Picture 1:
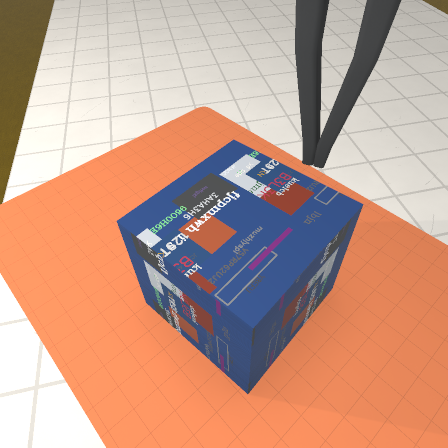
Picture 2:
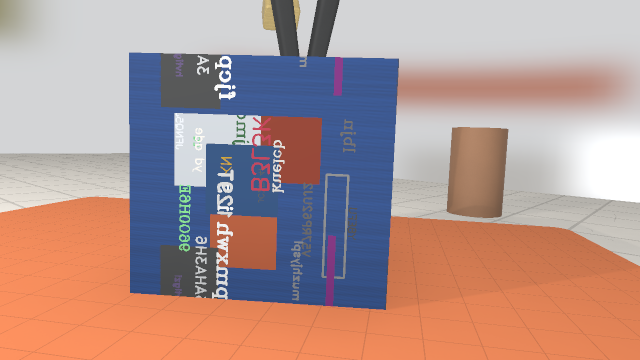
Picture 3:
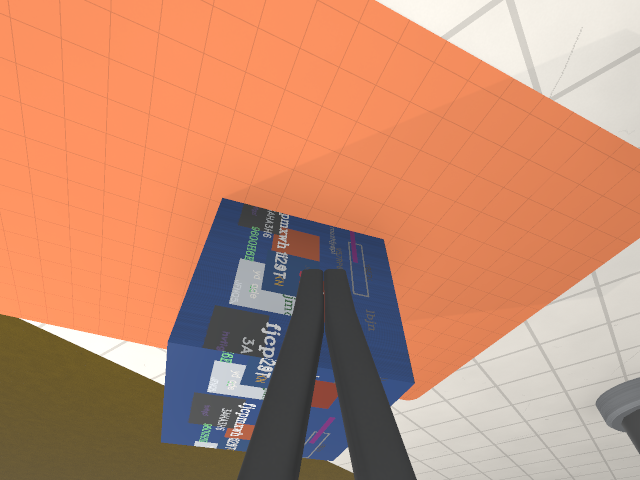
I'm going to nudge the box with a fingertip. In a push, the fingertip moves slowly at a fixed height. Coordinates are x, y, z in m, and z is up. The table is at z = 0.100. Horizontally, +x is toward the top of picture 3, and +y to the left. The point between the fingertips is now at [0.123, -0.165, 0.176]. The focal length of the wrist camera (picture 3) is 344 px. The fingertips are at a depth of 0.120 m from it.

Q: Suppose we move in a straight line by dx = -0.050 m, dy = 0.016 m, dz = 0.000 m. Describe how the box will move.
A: It slides along with almost no turn.
